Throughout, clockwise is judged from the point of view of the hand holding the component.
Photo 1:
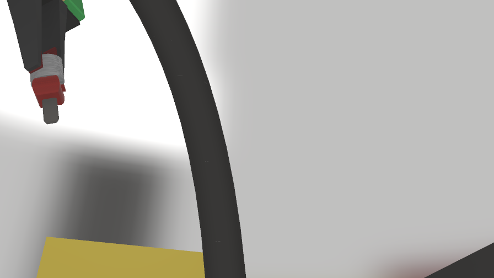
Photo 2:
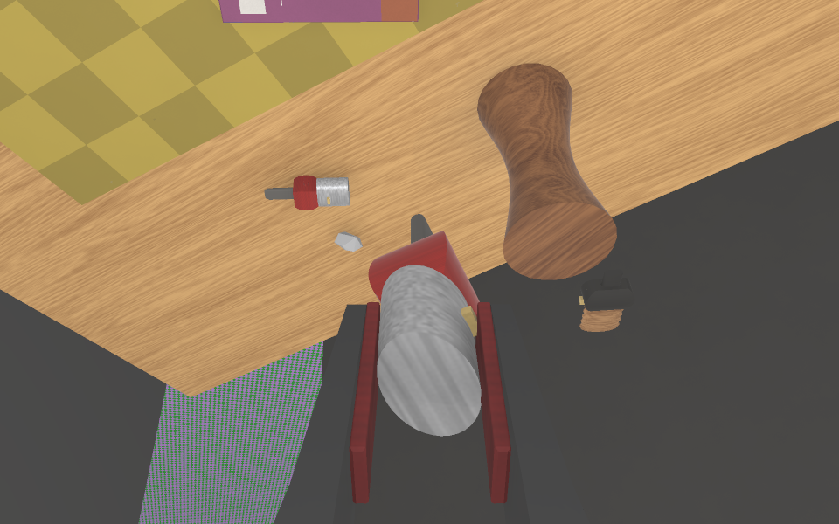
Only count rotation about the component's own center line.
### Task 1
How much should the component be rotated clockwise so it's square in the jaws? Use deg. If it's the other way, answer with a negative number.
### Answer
25

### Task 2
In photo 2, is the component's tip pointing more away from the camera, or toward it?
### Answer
away
